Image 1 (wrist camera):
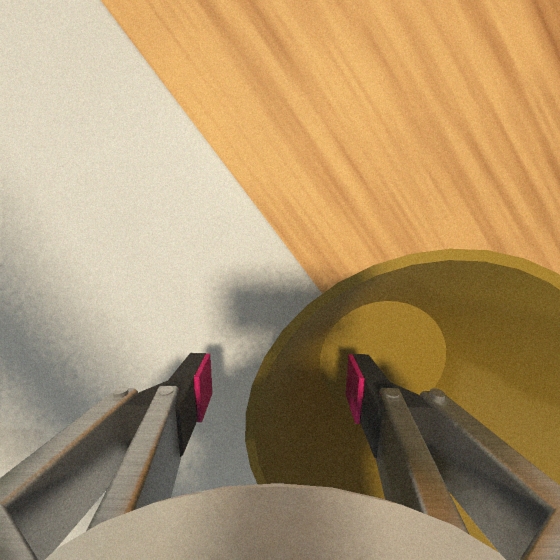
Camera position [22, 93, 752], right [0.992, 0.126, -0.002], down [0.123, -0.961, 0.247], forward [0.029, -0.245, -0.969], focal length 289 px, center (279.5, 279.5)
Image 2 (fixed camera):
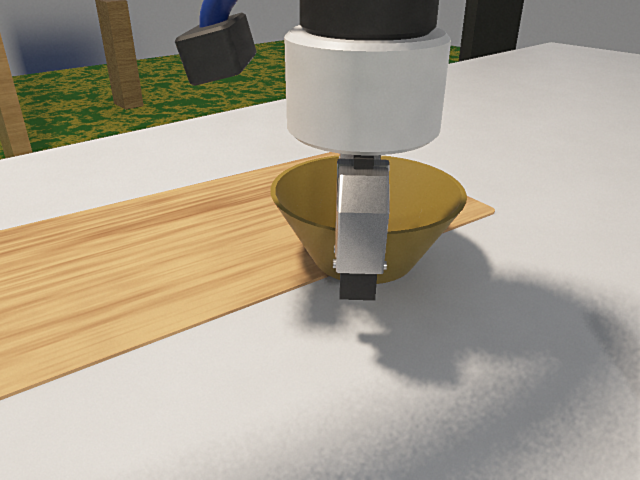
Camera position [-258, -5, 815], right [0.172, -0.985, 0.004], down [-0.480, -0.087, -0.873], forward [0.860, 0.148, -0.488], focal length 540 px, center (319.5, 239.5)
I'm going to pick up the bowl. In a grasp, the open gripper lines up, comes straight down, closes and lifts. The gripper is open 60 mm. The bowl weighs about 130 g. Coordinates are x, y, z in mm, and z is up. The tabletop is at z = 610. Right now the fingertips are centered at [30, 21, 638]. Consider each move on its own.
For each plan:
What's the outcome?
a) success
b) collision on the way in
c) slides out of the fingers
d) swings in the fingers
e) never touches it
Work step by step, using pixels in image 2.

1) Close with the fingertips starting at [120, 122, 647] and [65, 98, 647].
Open fingertips: [242, 181] and [251, 214]
Their height above the table: 37 mm
Way in: clear.
Between the pads: nothing. They close 4 mm to the side of it.
Answer: e

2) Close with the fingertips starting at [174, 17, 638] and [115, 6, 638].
Open fingertips: [380, 176] and [388, 206]
Their height above the table: 28 mm
Way in: clear.
The fingers overlap it by 27 mm from their tips.
Width at the pads: 24 mm
Once gripped, the pads press on it about 20° from head-on.
Weight: about 130 g
Center of mass: [365, 227], 57 mm horizontally from the middle of where it's gripped
That's more twist than the pads can resist.
Answer: d
